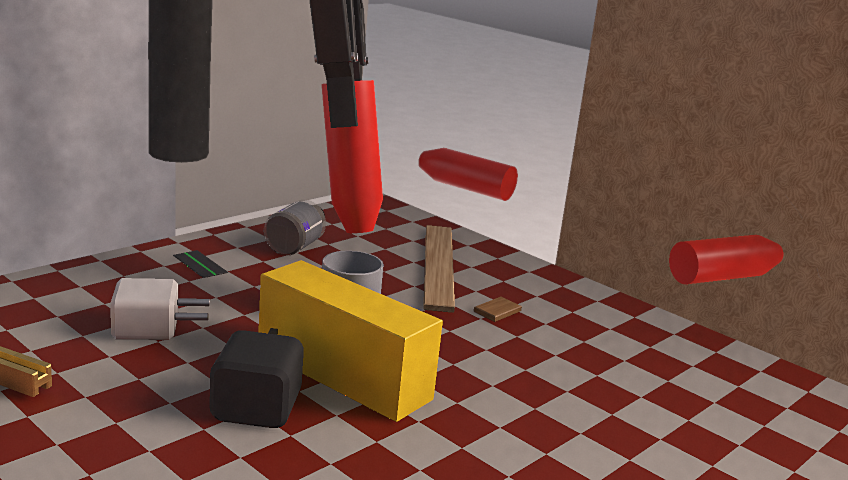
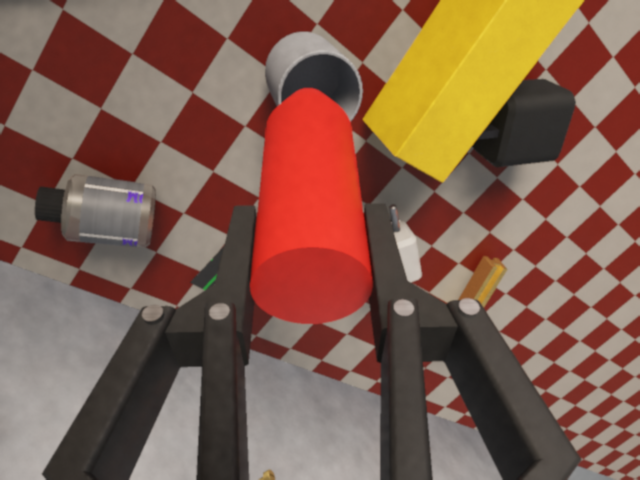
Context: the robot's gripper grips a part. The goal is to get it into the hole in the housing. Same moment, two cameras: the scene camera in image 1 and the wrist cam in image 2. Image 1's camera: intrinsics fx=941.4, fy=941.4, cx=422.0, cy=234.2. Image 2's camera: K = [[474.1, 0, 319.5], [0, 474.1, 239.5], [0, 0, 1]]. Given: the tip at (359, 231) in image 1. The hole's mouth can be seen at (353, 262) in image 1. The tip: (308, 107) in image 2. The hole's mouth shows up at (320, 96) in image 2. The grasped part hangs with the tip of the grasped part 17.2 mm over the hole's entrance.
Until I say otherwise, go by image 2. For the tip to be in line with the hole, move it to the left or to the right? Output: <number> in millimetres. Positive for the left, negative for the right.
-9.4
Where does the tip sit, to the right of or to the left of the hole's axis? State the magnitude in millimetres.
9.4 mm left
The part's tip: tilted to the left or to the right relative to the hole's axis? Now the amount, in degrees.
11.9° right
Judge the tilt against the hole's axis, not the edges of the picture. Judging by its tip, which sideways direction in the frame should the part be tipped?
Left
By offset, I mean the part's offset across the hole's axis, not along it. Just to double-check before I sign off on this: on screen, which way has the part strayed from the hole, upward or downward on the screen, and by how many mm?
Upward, 1.6 mm
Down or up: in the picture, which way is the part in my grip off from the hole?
up
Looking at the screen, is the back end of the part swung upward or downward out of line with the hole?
downward
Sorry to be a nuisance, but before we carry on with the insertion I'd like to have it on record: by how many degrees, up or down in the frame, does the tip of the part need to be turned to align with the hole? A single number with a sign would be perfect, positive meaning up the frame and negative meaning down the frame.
-10.6°
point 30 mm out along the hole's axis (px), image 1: (356, 216)
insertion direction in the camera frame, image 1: [-0.10, 0.93, 0.36]
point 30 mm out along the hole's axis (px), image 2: (339, 121)
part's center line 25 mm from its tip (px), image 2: (309, 143)
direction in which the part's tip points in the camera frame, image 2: [-0.03, -0.71, 0.70]
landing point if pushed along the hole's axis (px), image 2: (299, 94)
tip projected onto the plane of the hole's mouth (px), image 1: (357, 256)
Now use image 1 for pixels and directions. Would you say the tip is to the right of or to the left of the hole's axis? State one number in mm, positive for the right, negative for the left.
+2.7
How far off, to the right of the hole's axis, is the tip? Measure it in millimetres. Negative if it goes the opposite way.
+2.7
